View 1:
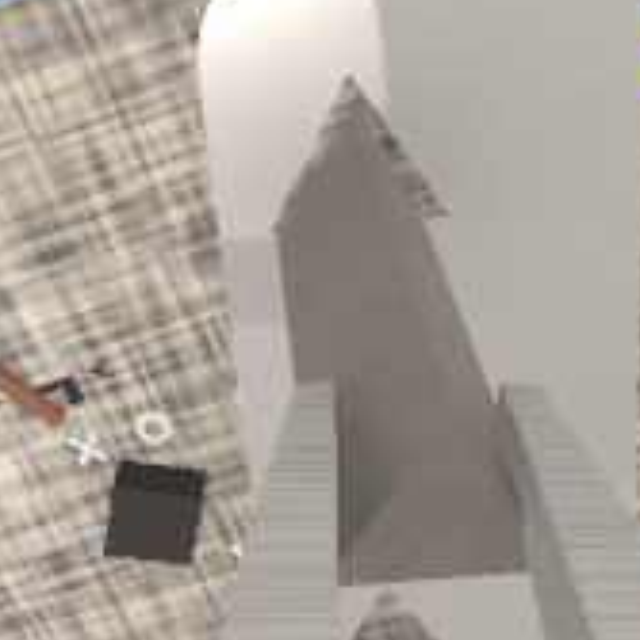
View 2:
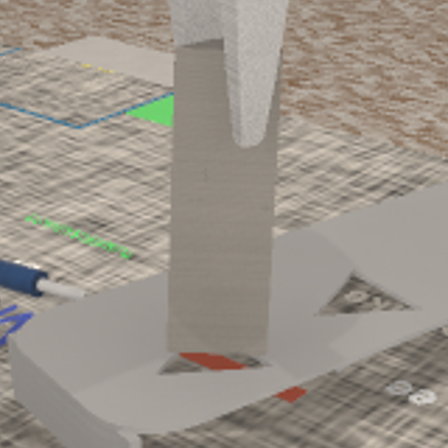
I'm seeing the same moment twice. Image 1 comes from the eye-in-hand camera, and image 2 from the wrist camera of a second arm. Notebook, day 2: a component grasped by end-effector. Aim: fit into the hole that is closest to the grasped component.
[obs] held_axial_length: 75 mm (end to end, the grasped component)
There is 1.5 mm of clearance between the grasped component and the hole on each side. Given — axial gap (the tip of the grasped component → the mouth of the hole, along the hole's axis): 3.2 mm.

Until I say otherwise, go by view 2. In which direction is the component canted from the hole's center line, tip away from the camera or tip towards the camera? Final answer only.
Towards
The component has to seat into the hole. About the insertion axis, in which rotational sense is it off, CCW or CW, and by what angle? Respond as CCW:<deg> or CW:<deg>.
CW:4.6
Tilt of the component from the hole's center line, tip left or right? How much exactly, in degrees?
Left, 4.2 degrees
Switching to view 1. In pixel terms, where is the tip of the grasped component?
(352, 189)
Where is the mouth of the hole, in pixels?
(356, 175)
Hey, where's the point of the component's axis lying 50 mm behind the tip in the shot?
(403, 373)
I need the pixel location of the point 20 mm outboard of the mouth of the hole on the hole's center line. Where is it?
(364, 219)
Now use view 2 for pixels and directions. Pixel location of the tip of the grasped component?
(216, 342)
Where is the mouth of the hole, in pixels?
(211, 353)
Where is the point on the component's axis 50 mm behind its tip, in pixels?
(224, 150)
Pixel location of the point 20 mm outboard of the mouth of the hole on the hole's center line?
(208, 283)
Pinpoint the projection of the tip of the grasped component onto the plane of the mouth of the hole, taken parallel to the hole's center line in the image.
(217, 353)
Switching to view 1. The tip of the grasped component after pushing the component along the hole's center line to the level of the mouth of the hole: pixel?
(351, 182)
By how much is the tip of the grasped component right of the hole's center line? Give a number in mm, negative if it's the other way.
-1.0
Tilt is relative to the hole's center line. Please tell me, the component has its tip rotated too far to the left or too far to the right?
Too far to the left.
